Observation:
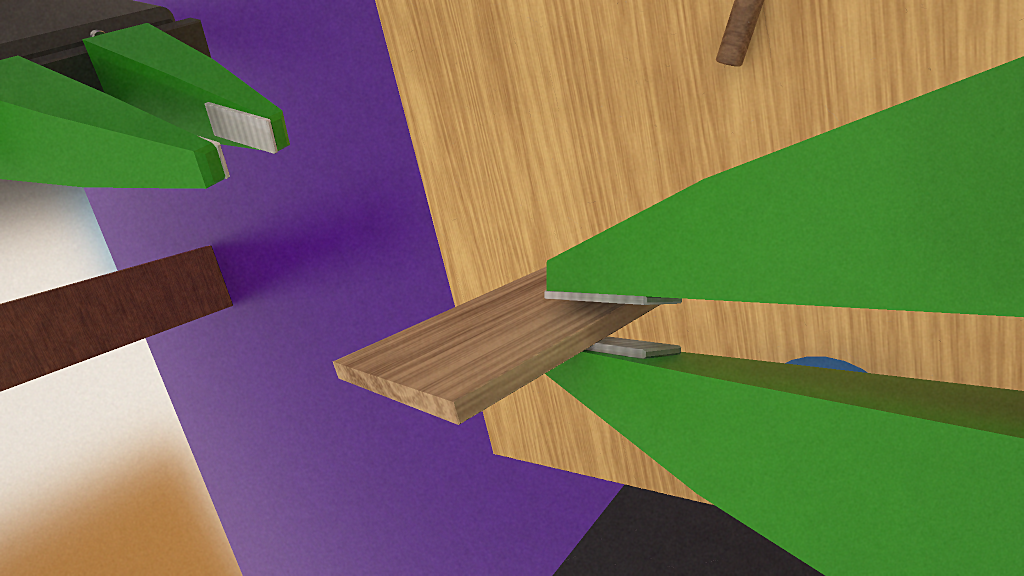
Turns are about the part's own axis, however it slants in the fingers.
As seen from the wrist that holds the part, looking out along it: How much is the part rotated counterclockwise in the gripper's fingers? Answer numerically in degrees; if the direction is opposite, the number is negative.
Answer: 19
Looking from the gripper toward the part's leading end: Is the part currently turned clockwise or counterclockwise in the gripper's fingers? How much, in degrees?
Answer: Counterclockwise, 19 degrees
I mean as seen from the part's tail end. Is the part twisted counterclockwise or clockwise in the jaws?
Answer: Counterclockwise
